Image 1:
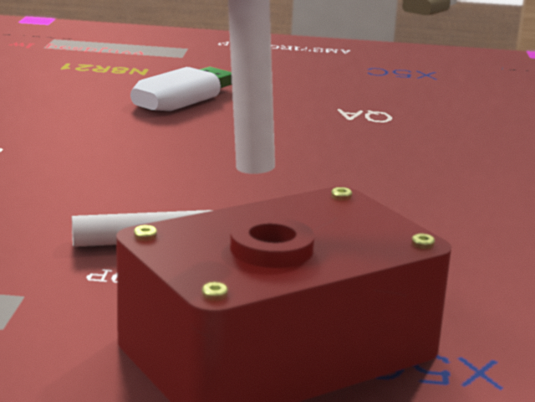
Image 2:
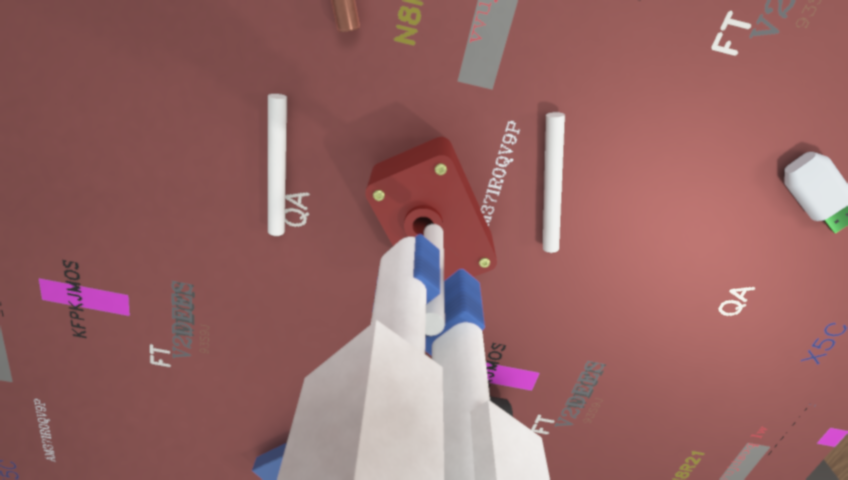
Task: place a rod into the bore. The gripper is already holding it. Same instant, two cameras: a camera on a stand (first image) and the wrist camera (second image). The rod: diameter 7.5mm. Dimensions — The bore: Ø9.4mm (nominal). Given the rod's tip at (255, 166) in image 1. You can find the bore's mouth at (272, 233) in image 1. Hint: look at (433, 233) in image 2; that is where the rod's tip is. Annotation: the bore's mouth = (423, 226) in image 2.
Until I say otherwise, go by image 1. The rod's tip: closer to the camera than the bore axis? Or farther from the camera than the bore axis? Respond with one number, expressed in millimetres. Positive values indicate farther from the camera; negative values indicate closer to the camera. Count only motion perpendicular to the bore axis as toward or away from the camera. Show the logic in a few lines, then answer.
Image 1: tip at (255, 166), bore at (272, 233)
Image 2: tip at (433, 233), bore at (423, 226)
Let g be the gap along the axis, d the offset away from image 1's camera, and s the offset to the right in image 1
s ≈ -3.9 mm
In image 1 it looks 12.6 mm out along the axis: 0.91 g + 0.41 d = 12.6
In image 2 it looks 4.2 mm across the axis (right is positive): 0.99 d - 0.1 s = 4.2
Solving: g = 12.1 mm, d = 3.8 mm
=> +3.8
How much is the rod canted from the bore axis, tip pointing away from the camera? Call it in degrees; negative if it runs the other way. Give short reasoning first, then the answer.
Tip at (255, 166)
20 mm back along its center line: (251, 66)
If it were straight, that would be at (260, 65)
The difference has a component of 0.5 px closer to the camera
At about 1.42 px/mm, that's 0.5 / 1.42 = 0.4 mm
Its back end leans asin(0.4 / 20) = 1° that way, so its tip points farther from the camera
=> +1
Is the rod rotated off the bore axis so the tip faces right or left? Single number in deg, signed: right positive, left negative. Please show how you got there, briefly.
Tip at (255, 166)
20 mm back along its center line: (251, 66)
If it were straight, that would be at (260, 65)
The difference has a component of 8.8 px left
At about 5.38 px/mm, that's 8.8 / 5.38 = 1.6 mm
Its back end leans asin(1.6 / 20) = 5° that way, so its tip points right
=> +5
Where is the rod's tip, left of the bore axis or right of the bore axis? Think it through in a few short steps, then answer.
Tip at (255, 166), bore at (272, 233)
Gap along the axis ≈ 12.1 mm
Pushed straight in, it lands at (253, 224)
Its miss has a component of 20.0 px left
Scale that way ≈ 5.11 px/mm
Offset = 20.0 / 5.11 = 3.9 mm
=> Left
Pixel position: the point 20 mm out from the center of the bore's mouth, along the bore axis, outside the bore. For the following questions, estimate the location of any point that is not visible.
(277, 135)
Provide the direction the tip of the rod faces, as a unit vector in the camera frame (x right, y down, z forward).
[0.03, 0.92, 0.40]
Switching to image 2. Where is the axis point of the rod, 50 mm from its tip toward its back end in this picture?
(431, 297)
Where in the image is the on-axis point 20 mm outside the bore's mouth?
(422, 250)
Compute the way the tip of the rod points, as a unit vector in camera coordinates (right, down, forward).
[0.03, -0.41, 0.91]
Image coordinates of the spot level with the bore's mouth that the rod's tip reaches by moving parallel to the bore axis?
(433, 219)
